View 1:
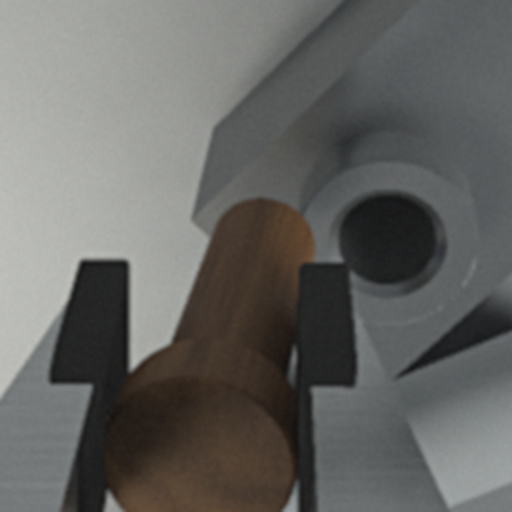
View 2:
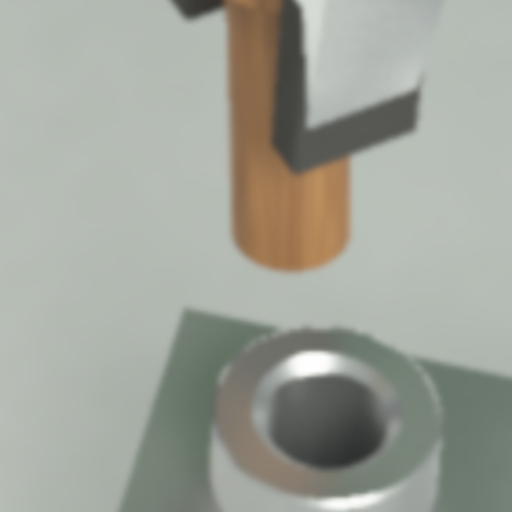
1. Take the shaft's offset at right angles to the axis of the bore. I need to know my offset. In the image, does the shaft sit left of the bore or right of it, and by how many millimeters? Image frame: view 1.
Left of it, 18.7 mm
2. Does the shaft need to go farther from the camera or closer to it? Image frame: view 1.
Farther from the camera, by 5.3 mm.
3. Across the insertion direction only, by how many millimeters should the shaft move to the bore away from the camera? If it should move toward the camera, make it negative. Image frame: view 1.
+5.3 mm
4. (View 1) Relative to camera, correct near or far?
Far
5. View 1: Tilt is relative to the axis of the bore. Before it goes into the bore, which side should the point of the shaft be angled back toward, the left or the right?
It should be angled back toward the left.
